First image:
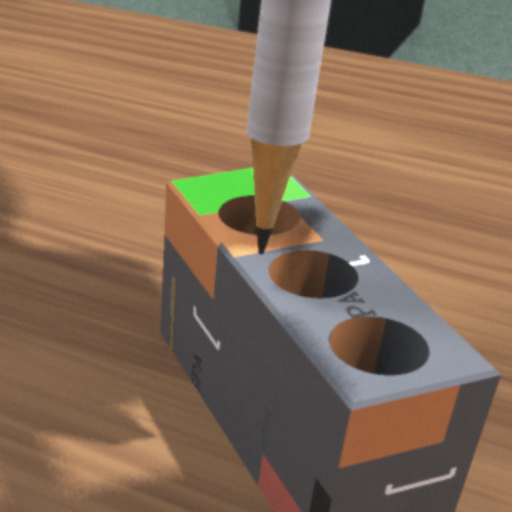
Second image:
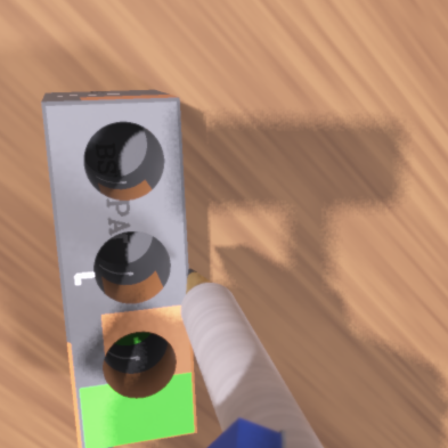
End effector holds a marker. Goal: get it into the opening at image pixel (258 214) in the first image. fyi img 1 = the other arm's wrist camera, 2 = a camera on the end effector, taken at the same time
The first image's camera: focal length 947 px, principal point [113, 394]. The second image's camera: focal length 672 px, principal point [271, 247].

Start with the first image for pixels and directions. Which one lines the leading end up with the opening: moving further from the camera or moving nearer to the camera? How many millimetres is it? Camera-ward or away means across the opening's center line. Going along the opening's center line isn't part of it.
32.3 mm further

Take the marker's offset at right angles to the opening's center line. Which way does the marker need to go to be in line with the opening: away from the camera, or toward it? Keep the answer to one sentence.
It needs to go away from the camera.

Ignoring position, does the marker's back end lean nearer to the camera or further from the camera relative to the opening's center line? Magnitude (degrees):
2.0° further

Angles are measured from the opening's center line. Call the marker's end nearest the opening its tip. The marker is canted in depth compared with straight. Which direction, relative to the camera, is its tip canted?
Toward the camera

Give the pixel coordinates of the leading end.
[261, 253]

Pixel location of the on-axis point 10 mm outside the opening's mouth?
[262, 178]

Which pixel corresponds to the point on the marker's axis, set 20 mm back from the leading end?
[272, 168]

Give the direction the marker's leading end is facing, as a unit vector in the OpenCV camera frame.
[-0.03, 0.79, 0.62]

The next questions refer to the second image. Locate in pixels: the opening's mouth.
[140, 365]

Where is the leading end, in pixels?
[190, 270]

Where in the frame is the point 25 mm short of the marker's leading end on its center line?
[206, 304]

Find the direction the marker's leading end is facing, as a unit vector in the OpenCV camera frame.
[-0.26, -0.28, 0.92]

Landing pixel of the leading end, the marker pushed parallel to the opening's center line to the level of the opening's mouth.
[185, 261]

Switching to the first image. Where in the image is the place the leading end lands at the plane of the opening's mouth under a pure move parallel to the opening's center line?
[257, 284]

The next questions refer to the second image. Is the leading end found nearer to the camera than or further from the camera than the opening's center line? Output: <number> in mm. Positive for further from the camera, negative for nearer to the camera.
-23.7

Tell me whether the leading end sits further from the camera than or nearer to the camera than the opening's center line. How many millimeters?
23.7 mm nearer
